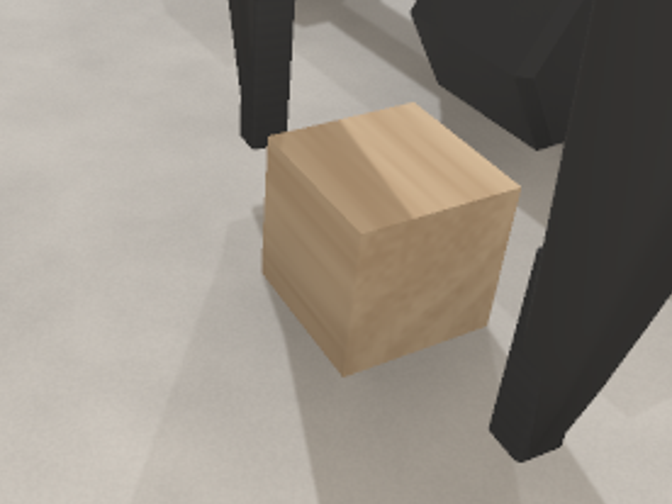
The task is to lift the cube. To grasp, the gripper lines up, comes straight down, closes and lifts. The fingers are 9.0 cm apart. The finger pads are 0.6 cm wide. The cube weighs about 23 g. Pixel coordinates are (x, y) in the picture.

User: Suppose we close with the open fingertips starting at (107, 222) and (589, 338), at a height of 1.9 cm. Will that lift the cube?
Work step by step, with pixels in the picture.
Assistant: Way in: clear.
The fingers overlap it by 1.5 cm from their tips.
They meet a corner or a slope.
That's too steep for friction to hold.
Answer: No
